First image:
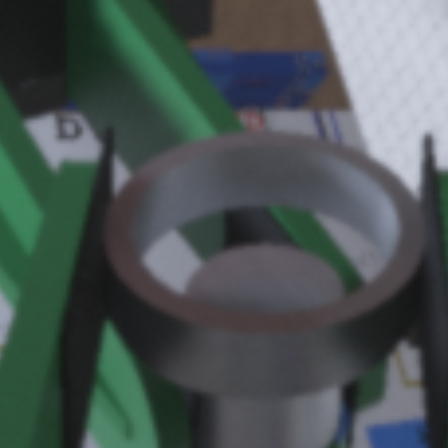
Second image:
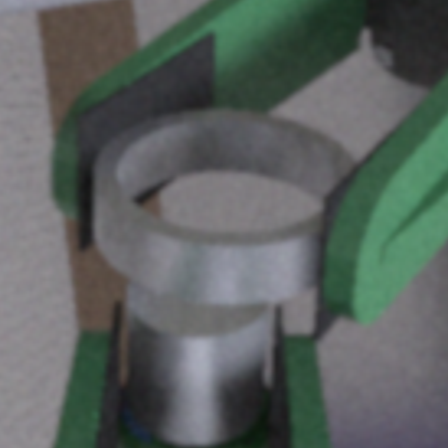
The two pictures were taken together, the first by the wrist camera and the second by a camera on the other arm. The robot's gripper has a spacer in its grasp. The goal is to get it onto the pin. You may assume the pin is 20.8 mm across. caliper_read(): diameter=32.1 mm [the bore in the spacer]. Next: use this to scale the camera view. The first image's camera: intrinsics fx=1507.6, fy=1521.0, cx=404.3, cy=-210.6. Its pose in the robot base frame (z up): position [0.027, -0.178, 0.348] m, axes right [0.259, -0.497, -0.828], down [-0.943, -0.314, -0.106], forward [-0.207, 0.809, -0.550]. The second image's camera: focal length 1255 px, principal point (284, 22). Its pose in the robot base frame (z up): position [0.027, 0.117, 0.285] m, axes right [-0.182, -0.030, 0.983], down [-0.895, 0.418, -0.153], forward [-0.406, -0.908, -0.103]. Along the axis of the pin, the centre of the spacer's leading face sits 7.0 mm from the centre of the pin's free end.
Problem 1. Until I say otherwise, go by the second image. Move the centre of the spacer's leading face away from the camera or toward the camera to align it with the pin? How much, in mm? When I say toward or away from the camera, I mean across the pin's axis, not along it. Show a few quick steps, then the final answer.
The second image: leading end at (226, 226), pin at (199, 291)
The first image: leading end at (264, 285), pin at (264, 294)
Let g be the gap along the axis, d the offset away from the second image's camera, and s the offset to the right in the second image
s ≈ 3.6 mm
In the second image it looks 9.4 mm out along the axis: 0.8 g + 0.6 d - 0.01 s = 9.4
In the first image it looks 1.0 mm out along the axis: 0.79 g - 0.54 d - 0.3 s = 1.0
Solving: g = 7.0 mm, d = 6.4 mm
=> Toward, 6.4 mm
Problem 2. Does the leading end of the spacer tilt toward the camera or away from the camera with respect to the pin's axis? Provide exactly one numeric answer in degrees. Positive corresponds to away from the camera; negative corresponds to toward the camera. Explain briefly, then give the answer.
If it were straight, the spacer would be seen about 56° from end-on
It's seen about 57° from end-on
Its rear end leans 57 - 56 = 1° away from the camera, so its leading end points toward the camera
=> -1
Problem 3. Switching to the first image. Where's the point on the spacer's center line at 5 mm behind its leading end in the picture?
(265, 252)
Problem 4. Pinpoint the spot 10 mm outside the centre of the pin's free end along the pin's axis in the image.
(266, 228)
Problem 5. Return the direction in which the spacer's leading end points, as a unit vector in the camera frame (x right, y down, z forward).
[-0.07, 0.93, 0.36]
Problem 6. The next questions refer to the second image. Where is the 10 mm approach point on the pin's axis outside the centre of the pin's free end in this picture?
(201, 233)
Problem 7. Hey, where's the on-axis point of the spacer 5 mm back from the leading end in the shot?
(228, 197)
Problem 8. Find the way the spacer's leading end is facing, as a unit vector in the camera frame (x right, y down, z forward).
[-0.06, 0.92, 0.39]
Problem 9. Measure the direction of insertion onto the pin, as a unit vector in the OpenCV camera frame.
[-0.06, 0.91, 0.42]
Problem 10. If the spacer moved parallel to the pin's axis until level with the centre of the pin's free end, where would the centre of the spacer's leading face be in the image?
(224, 266)
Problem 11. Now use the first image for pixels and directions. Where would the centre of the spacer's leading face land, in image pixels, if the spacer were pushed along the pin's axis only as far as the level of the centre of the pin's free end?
(262, 333)
